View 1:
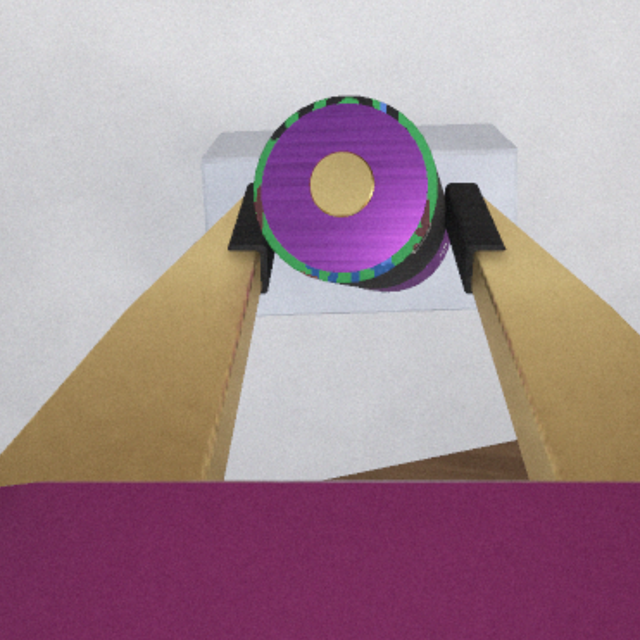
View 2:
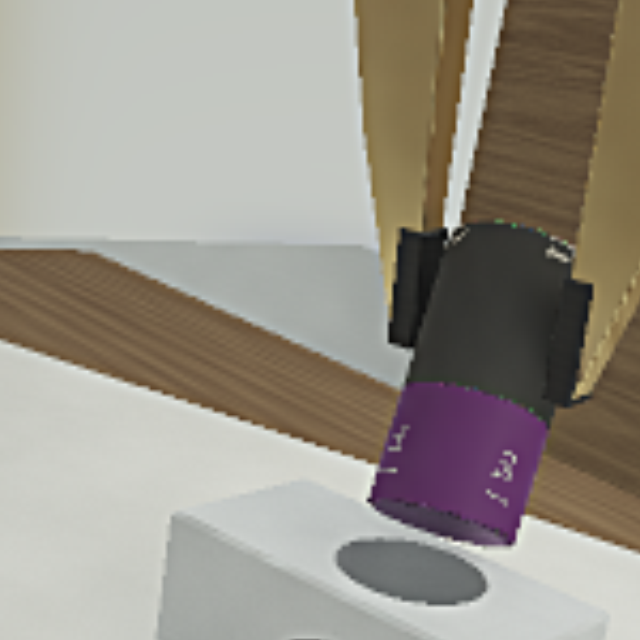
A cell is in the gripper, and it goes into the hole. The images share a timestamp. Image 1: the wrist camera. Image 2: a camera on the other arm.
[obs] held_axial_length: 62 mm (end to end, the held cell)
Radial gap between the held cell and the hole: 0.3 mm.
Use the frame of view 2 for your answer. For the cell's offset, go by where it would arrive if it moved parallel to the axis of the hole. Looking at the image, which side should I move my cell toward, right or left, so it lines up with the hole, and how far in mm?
Left, 3.9 mm
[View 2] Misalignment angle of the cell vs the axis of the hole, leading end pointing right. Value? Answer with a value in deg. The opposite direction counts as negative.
-5
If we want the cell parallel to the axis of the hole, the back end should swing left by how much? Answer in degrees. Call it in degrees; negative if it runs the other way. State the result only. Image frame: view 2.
5
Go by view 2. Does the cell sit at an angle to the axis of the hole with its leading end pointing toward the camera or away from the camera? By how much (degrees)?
30° toward
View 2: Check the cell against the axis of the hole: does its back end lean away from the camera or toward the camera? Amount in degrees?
30° away
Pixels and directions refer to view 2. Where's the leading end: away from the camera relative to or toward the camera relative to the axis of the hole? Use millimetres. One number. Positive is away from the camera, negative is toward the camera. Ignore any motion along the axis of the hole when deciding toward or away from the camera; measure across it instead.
5.2
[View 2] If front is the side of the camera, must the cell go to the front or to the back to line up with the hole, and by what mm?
To the front, 5.2 mm.
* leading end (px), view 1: (388, 225)
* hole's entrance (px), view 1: (383, 235)
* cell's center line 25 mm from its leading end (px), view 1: (373, 212)
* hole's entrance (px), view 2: (411, 570)
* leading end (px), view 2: (440, 524)
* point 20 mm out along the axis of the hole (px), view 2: (430, 482)
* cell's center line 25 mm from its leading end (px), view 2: (473, 414)
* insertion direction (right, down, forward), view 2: [-0.17, 0.88, 0.45]
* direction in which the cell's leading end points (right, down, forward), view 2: [-0.30, 0.95, -0.05]
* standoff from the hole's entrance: 9.5 mm
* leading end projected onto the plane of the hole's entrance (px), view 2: (430, 565)
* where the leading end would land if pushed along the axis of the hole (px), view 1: (385, 212)
